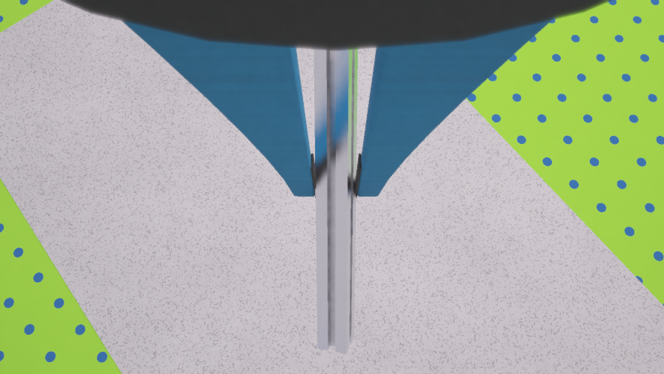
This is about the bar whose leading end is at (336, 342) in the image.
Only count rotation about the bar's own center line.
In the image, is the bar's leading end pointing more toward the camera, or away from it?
Away
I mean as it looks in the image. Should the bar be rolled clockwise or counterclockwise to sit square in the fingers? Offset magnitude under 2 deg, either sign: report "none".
Counterclockwise
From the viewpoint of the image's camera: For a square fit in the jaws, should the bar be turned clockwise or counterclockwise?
Counterclockwise
